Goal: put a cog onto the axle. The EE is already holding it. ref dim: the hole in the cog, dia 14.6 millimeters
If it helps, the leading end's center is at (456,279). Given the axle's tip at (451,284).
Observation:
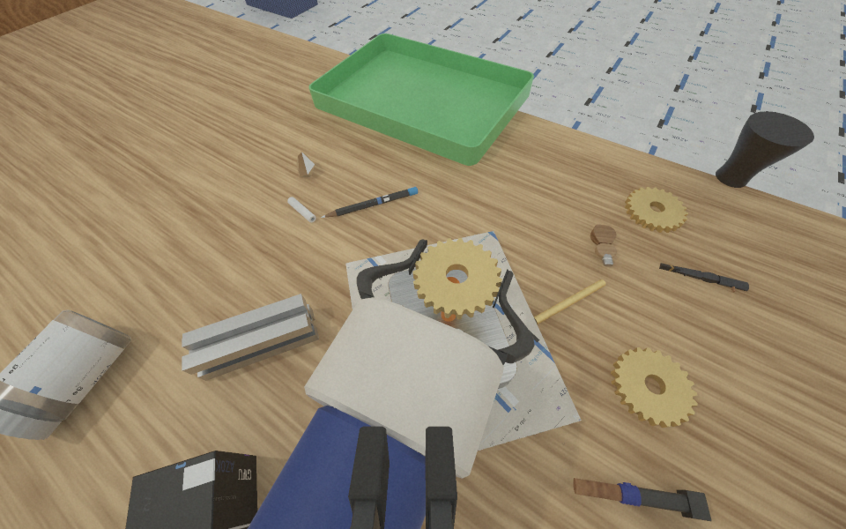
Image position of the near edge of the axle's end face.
(450,292)
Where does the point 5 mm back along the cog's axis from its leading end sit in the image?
(457,275)
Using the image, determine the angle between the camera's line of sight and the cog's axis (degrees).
30
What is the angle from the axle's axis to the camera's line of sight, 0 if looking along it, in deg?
29
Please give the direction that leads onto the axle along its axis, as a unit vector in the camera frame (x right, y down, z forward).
[0.03, 0.54, 0.84]
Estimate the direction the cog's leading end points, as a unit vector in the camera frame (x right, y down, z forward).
[0.05, 0.53, 0.85]
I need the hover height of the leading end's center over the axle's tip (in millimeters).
4
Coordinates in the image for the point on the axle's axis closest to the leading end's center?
(451,281)
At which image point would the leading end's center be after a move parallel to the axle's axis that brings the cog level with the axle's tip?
(456,281)
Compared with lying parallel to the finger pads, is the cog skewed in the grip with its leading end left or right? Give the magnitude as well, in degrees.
2° right
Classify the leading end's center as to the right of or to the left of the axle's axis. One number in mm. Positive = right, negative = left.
3
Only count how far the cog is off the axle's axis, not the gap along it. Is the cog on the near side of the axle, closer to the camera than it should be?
No
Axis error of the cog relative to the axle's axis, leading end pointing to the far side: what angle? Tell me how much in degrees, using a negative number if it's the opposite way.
1
